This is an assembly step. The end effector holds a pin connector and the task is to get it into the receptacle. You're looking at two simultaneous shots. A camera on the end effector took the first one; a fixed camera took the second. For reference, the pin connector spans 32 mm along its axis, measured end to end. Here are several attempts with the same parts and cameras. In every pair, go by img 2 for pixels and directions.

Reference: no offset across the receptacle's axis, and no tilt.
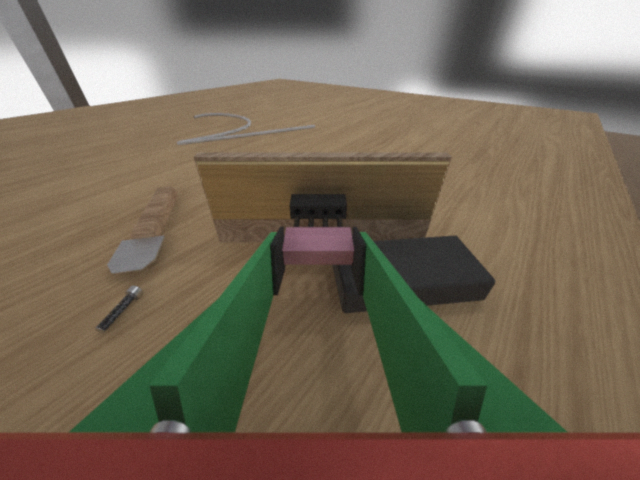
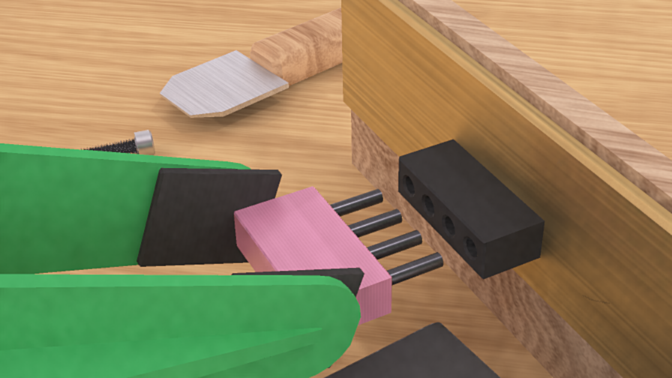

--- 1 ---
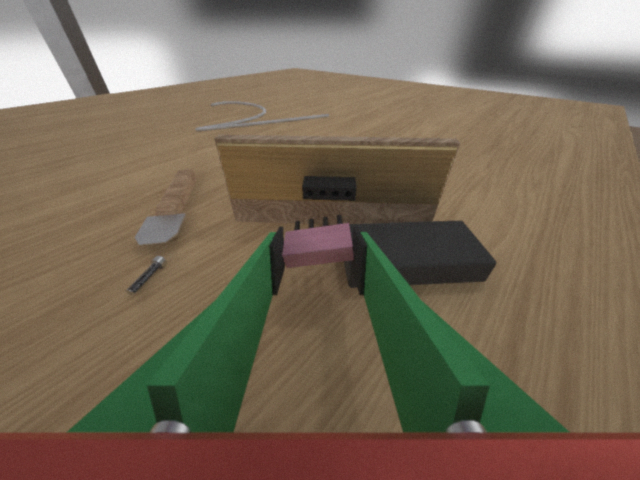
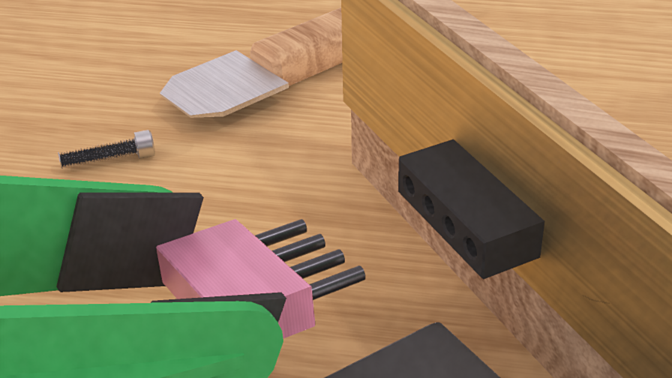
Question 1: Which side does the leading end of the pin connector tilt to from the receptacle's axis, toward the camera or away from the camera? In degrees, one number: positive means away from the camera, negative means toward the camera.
3.3

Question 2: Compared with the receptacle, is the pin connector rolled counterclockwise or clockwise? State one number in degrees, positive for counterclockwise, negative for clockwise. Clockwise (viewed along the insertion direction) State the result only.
9.8

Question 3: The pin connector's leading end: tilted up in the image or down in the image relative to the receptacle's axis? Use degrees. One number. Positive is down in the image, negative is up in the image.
-0.9

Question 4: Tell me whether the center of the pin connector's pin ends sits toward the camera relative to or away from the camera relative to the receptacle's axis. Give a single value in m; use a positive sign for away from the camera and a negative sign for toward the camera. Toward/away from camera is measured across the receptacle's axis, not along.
0.0067

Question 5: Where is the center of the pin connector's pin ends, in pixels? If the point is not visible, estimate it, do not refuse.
(331, 248)

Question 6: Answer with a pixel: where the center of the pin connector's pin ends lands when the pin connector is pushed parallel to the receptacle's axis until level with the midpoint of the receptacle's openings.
(423, 216)

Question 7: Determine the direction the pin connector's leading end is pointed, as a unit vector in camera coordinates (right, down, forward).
[0.86, -0.29, 0.41]

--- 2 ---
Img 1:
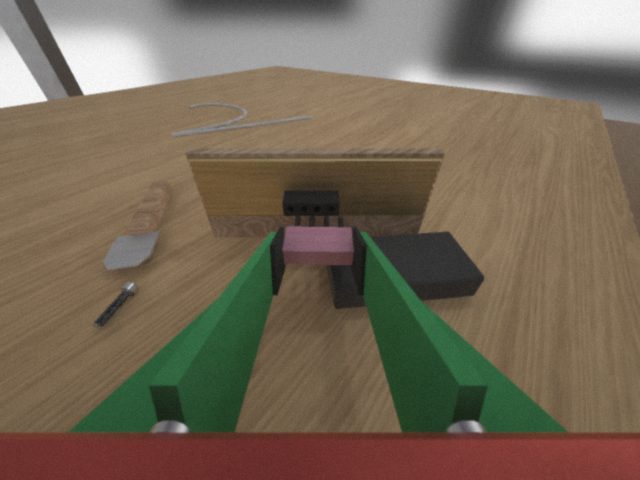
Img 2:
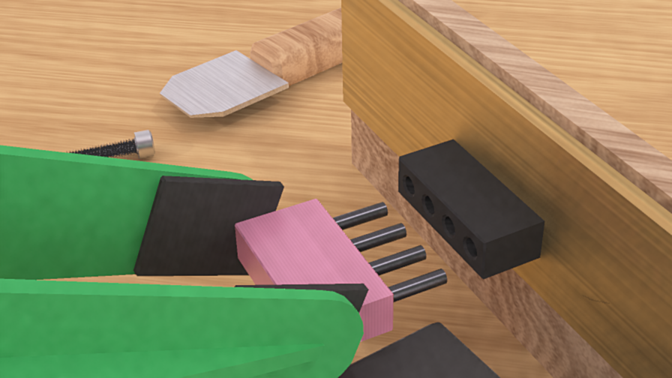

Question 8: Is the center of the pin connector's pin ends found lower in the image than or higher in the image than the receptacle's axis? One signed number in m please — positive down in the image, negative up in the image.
0.0031

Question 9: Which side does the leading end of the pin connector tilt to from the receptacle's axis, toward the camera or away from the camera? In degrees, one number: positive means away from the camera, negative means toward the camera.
-1.1

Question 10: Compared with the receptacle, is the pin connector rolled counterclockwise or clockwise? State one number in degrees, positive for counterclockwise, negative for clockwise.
0.0

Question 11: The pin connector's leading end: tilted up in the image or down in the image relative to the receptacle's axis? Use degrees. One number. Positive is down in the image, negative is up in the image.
0.9

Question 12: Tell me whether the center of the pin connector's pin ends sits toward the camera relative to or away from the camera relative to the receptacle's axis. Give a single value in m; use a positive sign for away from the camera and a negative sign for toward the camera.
-0.0038

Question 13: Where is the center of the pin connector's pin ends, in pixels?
(412, 241)

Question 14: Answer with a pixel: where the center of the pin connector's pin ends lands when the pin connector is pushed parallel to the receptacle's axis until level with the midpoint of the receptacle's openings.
(450, 227)

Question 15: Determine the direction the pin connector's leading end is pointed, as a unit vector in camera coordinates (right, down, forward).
[0.90, -0.28, 0.34]

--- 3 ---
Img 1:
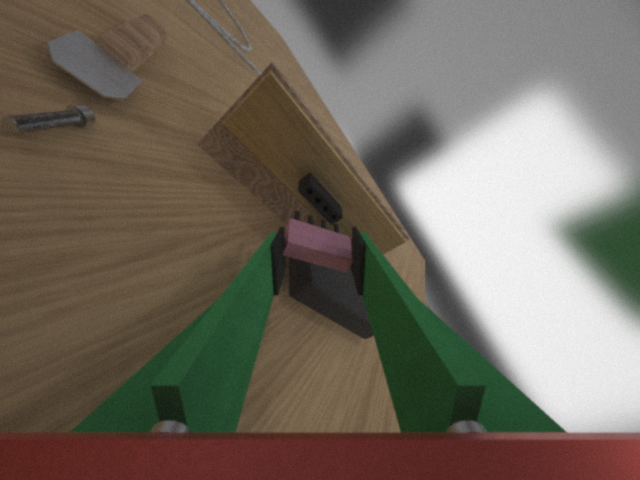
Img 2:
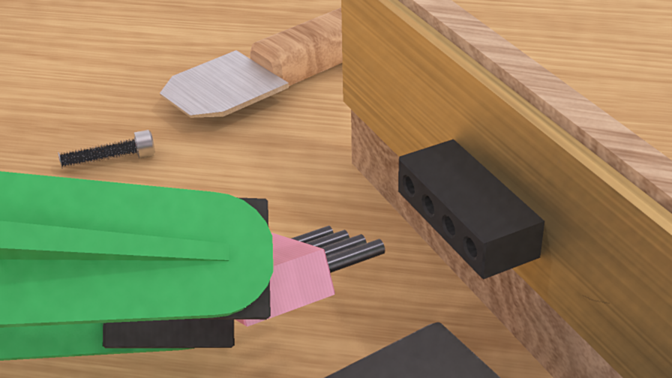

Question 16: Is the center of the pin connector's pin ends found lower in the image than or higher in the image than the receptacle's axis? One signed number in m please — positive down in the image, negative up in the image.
-0.0012

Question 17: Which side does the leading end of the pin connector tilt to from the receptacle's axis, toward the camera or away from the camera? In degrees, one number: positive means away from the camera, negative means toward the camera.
0.9

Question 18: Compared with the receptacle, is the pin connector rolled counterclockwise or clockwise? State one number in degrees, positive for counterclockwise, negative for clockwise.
28.1

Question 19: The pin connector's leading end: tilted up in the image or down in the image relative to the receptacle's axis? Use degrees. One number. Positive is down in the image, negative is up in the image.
0.0

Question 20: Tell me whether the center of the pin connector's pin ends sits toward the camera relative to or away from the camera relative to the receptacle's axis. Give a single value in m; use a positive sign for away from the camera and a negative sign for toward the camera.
0.0029

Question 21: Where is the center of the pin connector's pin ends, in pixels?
(354, 239)

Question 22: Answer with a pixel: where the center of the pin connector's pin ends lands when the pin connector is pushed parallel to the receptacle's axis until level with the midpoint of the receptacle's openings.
(430, 212)

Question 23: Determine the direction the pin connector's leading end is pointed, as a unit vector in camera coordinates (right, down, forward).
[0.88, -0.29, 0.38]

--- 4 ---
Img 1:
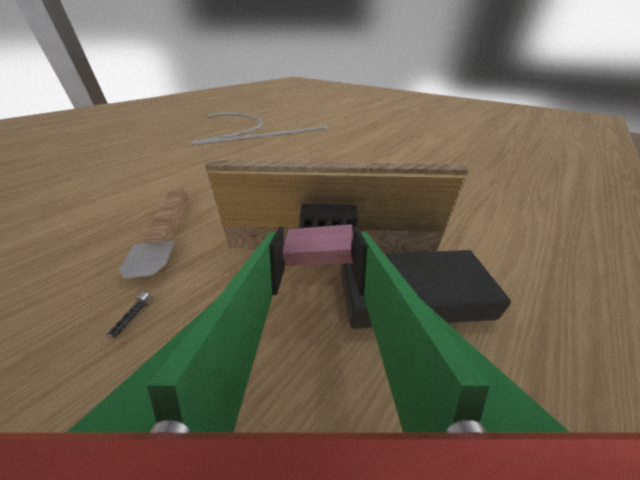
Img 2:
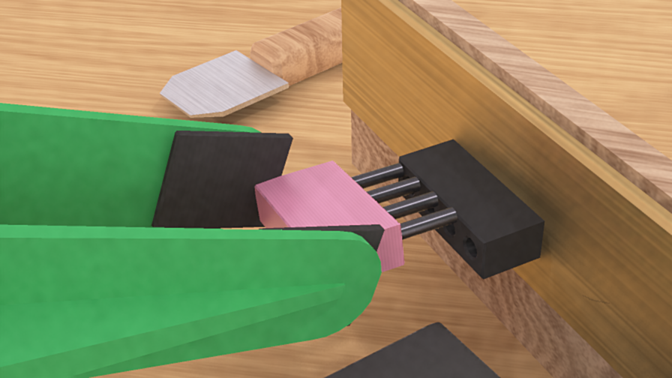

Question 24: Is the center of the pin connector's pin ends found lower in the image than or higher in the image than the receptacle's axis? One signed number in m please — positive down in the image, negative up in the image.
-0.0057

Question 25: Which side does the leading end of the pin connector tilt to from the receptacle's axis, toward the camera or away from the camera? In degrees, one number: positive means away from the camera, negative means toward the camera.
-4.1

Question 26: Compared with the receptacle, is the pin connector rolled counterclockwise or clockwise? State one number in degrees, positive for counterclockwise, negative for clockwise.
10.5

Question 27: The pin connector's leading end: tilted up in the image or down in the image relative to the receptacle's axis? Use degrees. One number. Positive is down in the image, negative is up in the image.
1.3

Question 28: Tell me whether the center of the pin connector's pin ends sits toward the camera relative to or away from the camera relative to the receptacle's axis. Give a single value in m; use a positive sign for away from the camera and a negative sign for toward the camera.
-0.0012

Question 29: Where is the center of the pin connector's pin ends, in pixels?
(425, 191)

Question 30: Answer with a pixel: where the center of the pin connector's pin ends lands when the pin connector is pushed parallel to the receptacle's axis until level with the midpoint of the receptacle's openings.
(431, 189)

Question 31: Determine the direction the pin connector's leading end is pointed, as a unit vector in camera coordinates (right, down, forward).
[0.92, -0.28, 0.29]

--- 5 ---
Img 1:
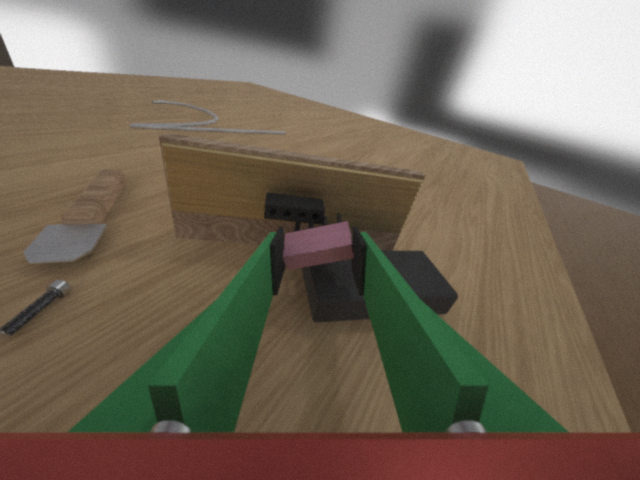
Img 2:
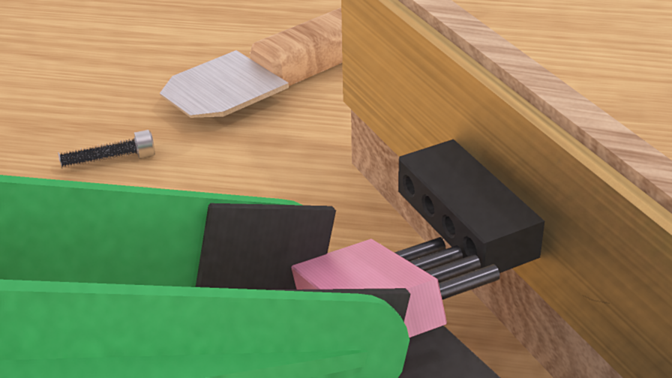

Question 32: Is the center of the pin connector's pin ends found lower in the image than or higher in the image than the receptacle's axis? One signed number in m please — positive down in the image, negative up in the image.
0.0099

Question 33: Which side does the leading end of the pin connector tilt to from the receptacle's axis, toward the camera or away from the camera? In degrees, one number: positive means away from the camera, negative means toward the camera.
-5.6

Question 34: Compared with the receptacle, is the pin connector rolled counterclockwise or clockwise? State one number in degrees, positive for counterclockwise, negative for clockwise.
24.3

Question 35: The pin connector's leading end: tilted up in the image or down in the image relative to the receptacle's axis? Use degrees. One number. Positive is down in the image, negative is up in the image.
1.1

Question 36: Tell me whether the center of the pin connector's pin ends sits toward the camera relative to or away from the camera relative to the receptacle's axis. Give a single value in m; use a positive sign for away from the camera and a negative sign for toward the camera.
-0.0092

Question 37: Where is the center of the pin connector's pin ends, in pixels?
(467, 257)

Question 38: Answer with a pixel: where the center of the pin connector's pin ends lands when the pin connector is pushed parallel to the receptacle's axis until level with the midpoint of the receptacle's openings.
(474, 254)

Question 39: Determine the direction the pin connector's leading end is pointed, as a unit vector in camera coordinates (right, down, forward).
[0.92, -0.29, 0.27]
